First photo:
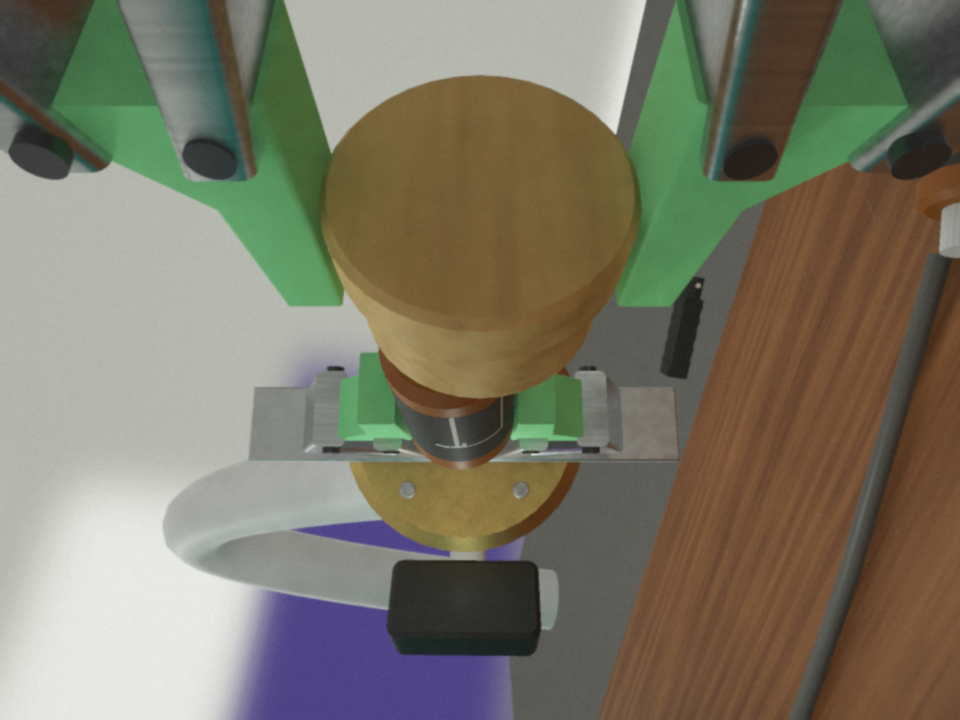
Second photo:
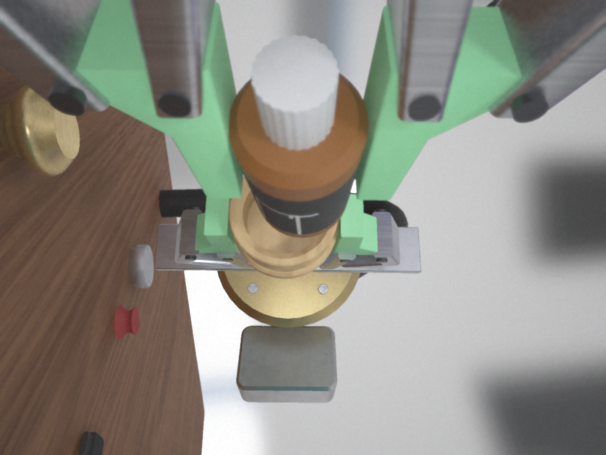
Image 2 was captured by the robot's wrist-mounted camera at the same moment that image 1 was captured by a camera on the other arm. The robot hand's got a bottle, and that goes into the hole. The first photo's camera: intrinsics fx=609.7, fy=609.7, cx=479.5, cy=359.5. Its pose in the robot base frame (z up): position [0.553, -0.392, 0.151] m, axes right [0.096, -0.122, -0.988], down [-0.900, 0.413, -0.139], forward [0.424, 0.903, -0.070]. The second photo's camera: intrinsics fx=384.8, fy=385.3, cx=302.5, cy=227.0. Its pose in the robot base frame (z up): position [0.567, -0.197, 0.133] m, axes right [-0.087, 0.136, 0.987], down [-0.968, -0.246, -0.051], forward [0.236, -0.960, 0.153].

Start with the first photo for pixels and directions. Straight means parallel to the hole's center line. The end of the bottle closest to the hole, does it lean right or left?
It leans left.
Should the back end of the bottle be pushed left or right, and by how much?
Left, 2°
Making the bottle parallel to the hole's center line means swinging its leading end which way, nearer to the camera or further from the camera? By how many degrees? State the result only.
0°
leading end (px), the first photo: [447, 338]
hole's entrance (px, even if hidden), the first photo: [479, 292]
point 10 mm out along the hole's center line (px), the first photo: [479, 324]
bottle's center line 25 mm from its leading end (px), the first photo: [456, 393]
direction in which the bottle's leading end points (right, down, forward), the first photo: [-0.03, -0.43, -0.90]
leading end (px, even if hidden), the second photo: [302, 195]
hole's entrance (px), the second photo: [283, 210]
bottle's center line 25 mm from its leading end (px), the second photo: [300, 158]
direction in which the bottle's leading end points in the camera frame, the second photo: [0.02, 0.24, 0.97]
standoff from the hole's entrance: 0.0154 m
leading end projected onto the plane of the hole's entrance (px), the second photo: [302, 211]
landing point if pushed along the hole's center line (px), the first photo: [442, 292]
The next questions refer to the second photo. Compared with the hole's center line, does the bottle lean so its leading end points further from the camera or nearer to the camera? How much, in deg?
0°
